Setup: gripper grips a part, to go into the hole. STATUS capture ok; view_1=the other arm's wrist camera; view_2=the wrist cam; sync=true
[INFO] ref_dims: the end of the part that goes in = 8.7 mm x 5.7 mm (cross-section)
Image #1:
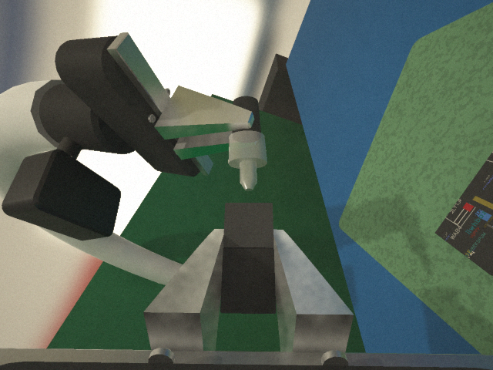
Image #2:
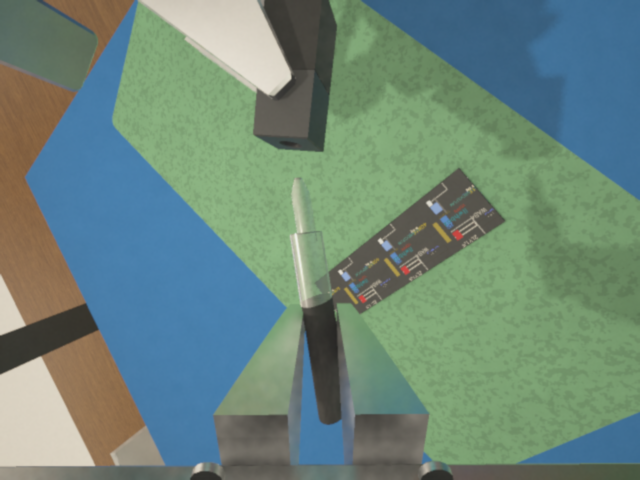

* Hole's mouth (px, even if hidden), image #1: x=248, y=208
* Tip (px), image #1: x=248, y=189
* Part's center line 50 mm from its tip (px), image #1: x=246, y=125
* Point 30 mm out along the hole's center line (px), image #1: x=249, y=151
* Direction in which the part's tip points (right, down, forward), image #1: [0.02, 0.78, -0.63]
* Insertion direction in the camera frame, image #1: [-0.01, 0.92, -0.39]
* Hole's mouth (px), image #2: x=290, y=144
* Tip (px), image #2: x=298, y=178
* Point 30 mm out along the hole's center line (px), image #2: x=281, y=236
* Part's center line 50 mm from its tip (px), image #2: x=322, y=331
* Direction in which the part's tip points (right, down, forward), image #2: [-0.15, -0.99, 0.00]
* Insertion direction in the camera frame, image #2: [0.11, -0.99, -0.10]
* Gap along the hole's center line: 11 mm
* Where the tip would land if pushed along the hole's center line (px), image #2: x=301, y=145
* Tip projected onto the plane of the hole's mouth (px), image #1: x=248, y=210

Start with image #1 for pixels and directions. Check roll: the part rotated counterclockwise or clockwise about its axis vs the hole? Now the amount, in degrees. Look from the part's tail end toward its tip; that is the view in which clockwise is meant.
0 degrees

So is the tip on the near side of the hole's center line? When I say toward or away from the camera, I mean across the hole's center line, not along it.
No

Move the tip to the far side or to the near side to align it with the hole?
Near side

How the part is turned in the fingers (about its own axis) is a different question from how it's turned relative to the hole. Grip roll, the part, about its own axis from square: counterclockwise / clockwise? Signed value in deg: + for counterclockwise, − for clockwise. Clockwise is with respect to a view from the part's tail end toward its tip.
14

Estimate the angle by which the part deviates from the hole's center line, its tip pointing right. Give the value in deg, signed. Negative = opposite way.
2

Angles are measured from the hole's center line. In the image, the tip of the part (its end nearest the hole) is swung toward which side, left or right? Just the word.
right

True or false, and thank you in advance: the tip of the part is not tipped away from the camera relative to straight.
True

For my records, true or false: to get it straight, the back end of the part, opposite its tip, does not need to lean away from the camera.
True

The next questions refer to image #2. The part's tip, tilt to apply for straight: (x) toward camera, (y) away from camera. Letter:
x
